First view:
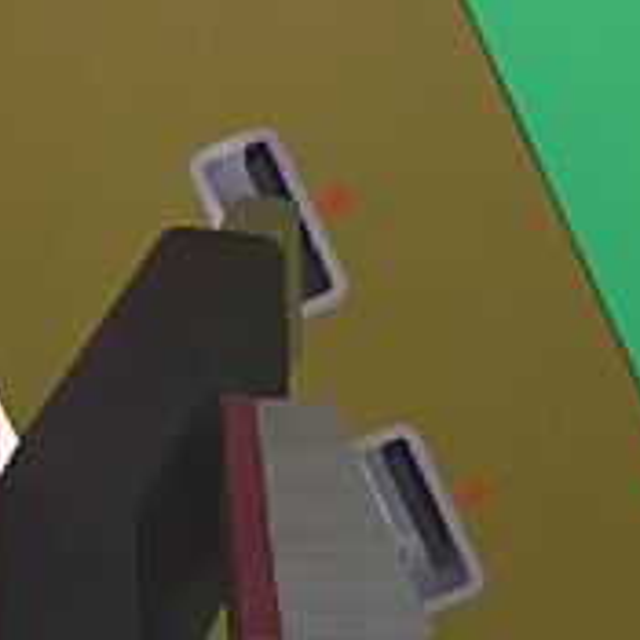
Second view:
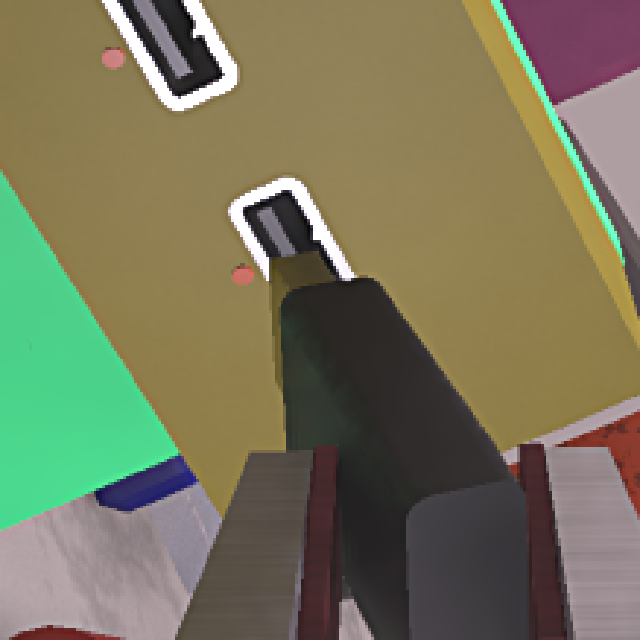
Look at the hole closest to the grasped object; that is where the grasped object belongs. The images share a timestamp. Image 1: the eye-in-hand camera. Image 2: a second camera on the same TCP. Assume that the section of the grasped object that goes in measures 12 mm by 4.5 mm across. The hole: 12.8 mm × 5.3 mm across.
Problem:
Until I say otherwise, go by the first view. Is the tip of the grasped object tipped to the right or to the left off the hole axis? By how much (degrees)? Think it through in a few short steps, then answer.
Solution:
Tip at (270, 275)
30 mm back along its center line: (145, 489)
If it were straight, that would be at (274, 446)
The difference has a component of 130.7 px to the left
At about 16.85 px/mm, that's 130.7 / 16.85 = 7.8 mm
Its tail end leans asin(7.8 / 30) = 15° that way, so its tip points to the right
Answer: right, 15 degrees
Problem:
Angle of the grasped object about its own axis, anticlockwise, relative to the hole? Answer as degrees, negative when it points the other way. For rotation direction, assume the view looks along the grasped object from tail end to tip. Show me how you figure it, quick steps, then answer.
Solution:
Across its tip, its midline runs from (239, 271) to (301, 278)
Matched to the hole, that would run from (242, 284) to (298, 266)
So it's rolled about 24° clockwise
Answer: -24
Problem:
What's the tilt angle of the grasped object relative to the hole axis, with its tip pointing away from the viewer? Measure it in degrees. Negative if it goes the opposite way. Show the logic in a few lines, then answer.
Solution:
Tip at (270, 275)
30 mm back along its center line: (145, 489)
If it were straight, that would be at (274, 446)
The difference has a component of 51.3 px away from the viewer
At about 16.04 px/mm, that's 51.3 / 16.04 = 3.2 mm
Its tail end leans asin(3.2 / 30) = 6° that way, so its tip points toward the viewer
Answer: -6
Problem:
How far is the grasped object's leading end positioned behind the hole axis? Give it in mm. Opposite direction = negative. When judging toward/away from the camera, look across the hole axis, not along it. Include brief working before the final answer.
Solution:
The first view: tip at (270, 275), hole at (268, 227)
The second view: tip at (295, 316), hole at (295, 251)
Let g be the gap along the axis, d the offset away from the first view's camera, and s the offset to the right in the first view
s ≈ 0.1 mm
In the first view it looks 3.3 mm out along the axis: 0.31 g + 0.95 d = 3.3
In the second view it looks 5.7 mm out along the axis: 0.52 g - 0.85 d + 0.04 s = 5.7
Solving: g = 10.8 mm, d = -0.1 mm
Answer: -0.1
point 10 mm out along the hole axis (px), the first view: (269, 272)
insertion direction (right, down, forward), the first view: [0.07, -0.14, 0.99]
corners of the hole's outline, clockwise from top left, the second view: (238, 208), (290, 186), (350, 292), (300, 314)
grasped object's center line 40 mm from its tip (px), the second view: (444, 561)
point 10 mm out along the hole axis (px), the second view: (296, 311)
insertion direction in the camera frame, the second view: [-0.06, -0.39, 0.92]
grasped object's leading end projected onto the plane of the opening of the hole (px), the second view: (294, 251)
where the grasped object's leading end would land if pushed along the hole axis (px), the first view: (269, 226)
